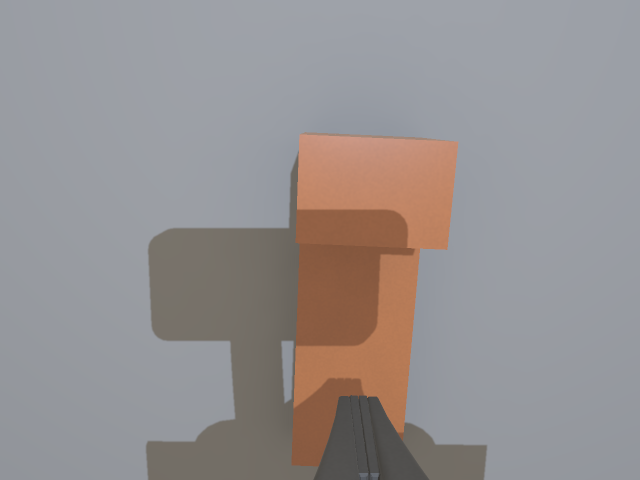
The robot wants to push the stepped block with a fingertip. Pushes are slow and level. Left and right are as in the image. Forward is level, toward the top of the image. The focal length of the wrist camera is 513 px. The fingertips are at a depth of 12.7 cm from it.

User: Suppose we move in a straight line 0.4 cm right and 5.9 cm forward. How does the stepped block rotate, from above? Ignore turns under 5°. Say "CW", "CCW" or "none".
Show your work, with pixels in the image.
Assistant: The push goes from (357, 422) to (378, 183).
In the image, it goes mostly up.
The center of mass is at (358, 271). Projected to the push's height, it's at (365, 299).
The push's line passes through the center of mass.
Pushing up, through the center of mass, slides it with almost no turn.
Answer: none

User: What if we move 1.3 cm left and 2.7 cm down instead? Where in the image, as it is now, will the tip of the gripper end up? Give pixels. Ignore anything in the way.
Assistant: (307, 371)

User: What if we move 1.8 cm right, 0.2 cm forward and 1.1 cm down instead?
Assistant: (421, 393)
